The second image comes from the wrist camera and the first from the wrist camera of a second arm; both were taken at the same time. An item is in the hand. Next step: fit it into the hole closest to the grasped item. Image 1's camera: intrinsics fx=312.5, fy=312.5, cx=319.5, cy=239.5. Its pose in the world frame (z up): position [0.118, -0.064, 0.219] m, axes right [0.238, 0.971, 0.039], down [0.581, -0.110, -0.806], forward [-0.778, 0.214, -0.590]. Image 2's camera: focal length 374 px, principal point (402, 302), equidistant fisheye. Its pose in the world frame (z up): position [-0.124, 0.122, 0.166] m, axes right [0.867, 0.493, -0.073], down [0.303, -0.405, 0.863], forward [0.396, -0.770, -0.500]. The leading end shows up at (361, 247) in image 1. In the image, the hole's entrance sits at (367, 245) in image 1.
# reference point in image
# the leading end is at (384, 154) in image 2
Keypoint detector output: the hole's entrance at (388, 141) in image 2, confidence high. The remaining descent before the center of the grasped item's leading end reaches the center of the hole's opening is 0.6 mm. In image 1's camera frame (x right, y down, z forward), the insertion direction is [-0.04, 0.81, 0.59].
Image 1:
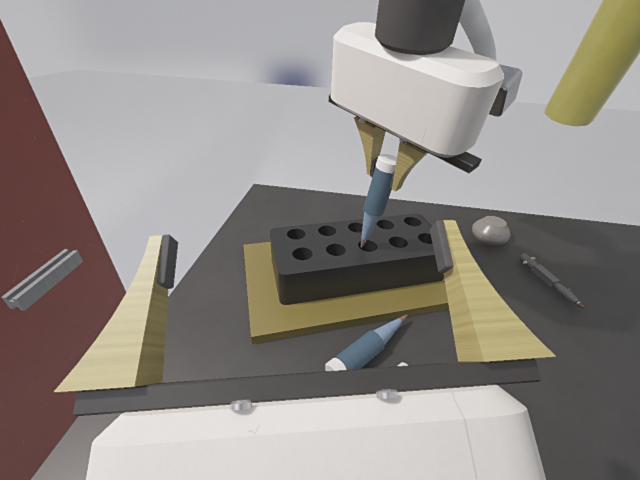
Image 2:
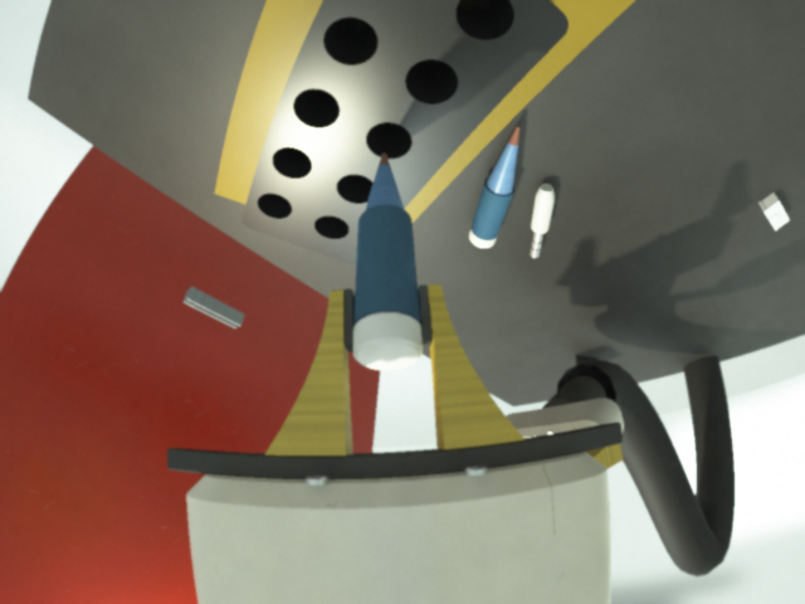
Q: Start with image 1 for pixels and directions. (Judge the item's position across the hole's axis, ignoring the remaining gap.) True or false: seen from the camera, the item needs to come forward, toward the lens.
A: False

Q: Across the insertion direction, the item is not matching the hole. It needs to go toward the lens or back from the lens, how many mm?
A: Back from the lens, 4 mm.

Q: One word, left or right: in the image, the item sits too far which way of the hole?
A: left

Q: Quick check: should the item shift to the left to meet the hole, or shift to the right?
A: It should shift to the right.

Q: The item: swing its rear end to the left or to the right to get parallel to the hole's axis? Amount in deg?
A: Left, 7 degrees

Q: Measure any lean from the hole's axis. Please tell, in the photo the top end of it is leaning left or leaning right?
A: right

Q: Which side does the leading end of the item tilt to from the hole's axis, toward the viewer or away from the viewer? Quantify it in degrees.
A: Away, 1 degree
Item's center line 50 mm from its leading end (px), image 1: (376, 200)
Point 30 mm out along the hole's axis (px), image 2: (380, 192)
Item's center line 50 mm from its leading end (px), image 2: (385, 246)
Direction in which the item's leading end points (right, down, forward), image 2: [-0.04, -0.83, 0.55]
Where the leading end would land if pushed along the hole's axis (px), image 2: (384, 154)
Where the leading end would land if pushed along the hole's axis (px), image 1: (361, 247)

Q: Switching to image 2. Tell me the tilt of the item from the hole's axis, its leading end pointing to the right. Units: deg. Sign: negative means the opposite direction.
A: -6

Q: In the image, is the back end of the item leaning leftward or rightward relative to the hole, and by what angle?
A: Rightward, 6°

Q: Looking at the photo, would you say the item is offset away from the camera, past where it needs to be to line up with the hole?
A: Yes
